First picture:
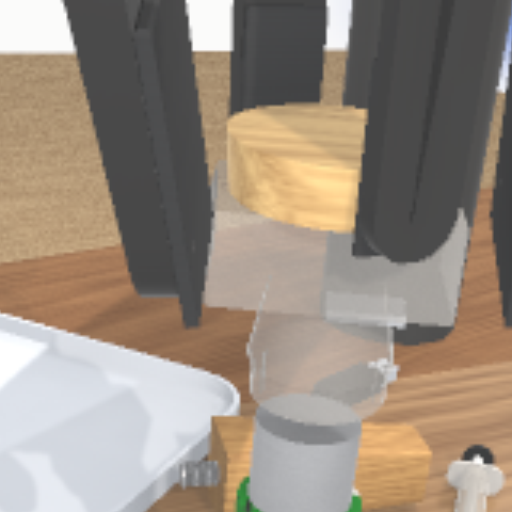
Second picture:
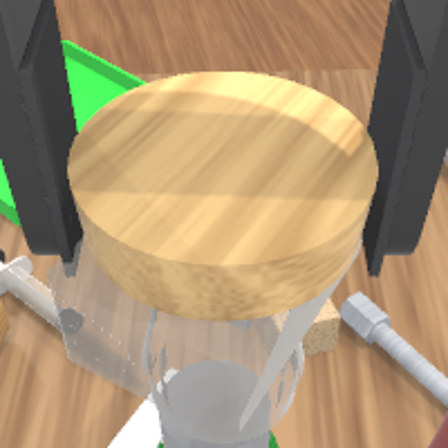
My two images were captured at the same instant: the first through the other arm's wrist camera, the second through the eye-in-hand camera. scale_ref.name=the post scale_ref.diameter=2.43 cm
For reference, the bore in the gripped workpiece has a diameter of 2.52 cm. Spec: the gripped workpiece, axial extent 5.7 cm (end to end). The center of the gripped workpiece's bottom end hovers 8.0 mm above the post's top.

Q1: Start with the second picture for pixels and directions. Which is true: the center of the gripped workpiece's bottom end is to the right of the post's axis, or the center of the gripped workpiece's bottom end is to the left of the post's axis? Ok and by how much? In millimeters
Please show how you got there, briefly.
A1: Leading end at (222, 381), post at (214, 403)
Gap along the axis ≈ 8.0 mm
Pushed straight on, it lands at (223, 403)
Its miss has a component of 9.5 px right
Scale that way ≈ 4.64 px/mm
Offset = 9.5 / 4.64 = 2.0 mm
Answer: right, 2.0 mm

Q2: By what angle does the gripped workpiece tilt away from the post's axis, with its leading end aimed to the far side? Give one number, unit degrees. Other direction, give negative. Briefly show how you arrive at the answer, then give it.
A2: Leading end at (222, 381)
50 mm back along its center line: (223, 194)
If it were straight, that would be at (214, 185)
The difference has a component of 8.6 px to the near side
At about 3.95 px/mm, that's 8.6 / 3.95 = 2.2 mm
Its upper end leans asin(2.2 / 50) = 3° that way, so its leading end points to the far side
Answer: 3

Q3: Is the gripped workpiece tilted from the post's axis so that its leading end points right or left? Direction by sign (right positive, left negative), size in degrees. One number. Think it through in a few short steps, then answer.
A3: Leading end at (222, 381)
50 mm back along its center line: (223, 194)
If it were straight, that would be at (214, 185)
The difference has a component of 8.0 px right
At about 6.41 px/mm, that's 8.0 / 6.41 = 1.2 mm
Its upper end leans asin(1.2 / 50) = 1° that way, so its leading end points left
Answer: -1
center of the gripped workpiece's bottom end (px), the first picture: (317, 390)
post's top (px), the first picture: (309, 418)
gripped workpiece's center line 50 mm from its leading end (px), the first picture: (339, 171)
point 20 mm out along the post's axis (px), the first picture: (318, 337)
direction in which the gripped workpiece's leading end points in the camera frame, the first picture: [-0.10, 0.88, 0.47]
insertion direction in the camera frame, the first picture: [-0.12, 0.89, 0.43]
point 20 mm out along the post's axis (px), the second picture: (210, 343)
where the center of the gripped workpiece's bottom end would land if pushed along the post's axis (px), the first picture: (313, 422)

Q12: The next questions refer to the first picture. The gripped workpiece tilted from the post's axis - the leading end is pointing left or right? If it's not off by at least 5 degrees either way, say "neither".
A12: neither

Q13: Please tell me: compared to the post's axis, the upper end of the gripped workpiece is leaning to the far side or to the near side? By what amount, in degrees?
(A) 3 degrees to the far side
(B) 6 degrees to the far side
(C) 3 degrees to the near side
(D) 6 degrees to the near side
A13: C
